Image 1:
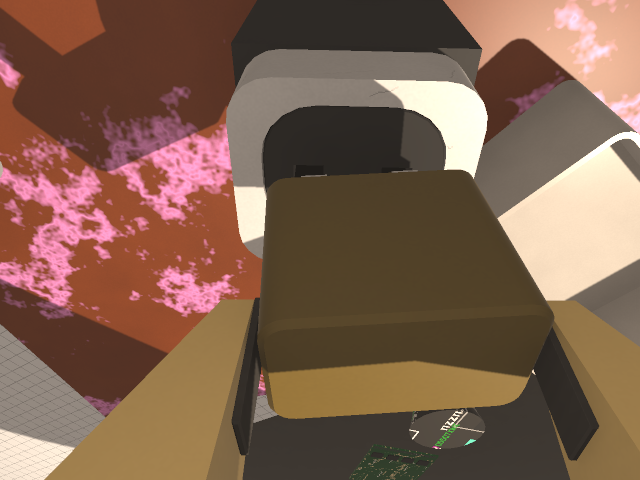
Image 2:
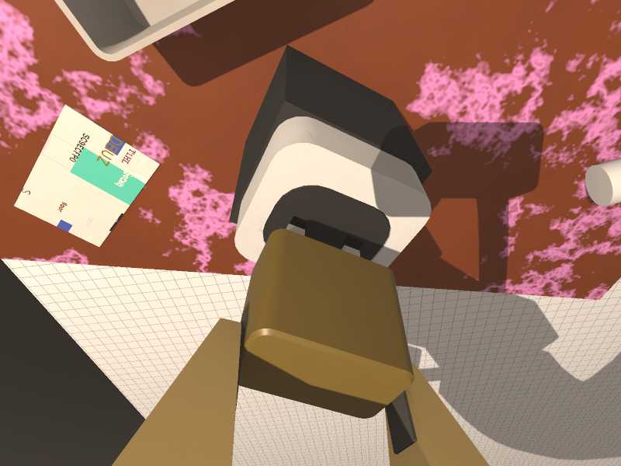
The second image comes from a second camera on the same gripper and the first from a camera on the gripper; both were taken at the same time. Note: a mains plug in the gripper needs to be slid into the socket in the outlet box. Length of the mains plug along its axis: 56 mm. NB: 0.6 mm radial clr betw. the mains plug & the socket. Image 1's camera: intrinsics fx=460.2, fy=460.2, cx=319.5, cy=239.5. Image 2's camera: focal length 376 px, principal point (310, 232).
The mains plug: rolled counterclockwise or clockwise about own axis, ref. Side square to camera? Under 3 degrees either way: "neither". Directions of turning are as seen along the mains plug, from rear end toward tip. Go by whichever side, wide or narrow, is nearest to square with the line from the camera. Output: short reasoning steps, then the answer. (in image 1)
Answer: Across its tip, its midline runs from (301, 181) to (416, 176)
Square to the camera, that would run from (303, 192) to (416, 165)
So it's rolled about 12° clockwise
=> Clockwise
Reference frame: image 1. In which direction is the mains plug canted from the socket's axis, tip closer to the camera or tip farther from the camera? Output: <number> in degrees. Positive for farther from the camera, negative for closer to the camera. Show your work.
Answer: If it were straight, the mains plug would be seen about 31° from end-on
It's seen about 32° from end-on
Its rear end leans 32 - 31 = 1° farther from the camera, so its tip points closer to the camera
=> -1
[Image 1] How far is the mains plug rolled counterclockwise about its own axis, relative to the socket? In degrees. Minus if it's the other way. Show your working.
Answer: Across its tip, its midline runs from (301, 181) to (416, 176)
Matched to the socket, that would run from (301, 179) to (415, 178)
So it's rolled about 2° counterclockwise
=> 2
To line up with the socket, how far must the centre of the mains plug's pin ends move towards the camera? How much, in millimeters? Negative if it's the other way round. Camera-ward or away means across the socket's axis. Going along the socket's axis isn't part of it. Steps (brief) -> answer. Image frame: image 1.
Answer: Image 1: tip at (359, 179), socket at (352, 175)
Image 2: tip at (322, 240), socket at (327, 234)
Let g be the gap along the axis, d the offset away from image 1's camera, and s the offset to the right in image 1
s ≈ 1.6 mm
In image 1 it looks 0.9 mm out along the axis: 0.51 g + 0.86 d - 0.01 s = 0.9
In image 2 it looks 1.9 mm out along the axis: 0.65 g - 0.68 d - 0.34 s = 1.9
Solving: g = 3.0 mm, d = -0.7 mm
=> -0.7
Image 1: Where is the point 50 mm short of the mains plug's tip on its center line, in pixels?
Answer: (396, 342)
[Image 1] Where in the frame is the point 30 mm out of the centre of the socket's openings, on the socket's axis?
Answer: (355, 253)
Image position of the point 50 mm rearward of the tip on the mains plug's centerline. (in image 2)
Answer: (320, 361)
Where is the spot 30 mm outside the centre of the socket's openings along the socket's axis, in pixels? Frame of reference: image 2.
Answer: (334, 297)
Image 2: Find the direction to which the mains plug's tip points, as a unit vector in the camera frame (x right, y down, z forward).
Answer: [0.03, -0.61, 0.79]
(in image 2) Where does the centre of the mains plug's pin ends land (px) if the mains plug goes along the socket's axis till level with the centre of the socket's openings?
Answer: (322, 235)
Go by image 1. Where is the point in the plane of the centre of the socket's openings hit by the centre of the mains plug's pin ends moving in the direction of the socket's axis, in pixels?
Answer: (358, 172)
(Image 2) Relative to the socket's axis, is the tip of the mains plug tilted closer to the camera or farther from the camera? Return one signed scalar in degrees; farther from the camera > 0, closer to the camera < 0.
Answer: 3
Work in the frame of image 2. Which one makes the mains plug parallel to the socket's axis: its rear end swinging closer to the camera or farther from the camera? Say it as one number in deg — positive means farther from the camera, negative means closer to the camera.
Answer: 3
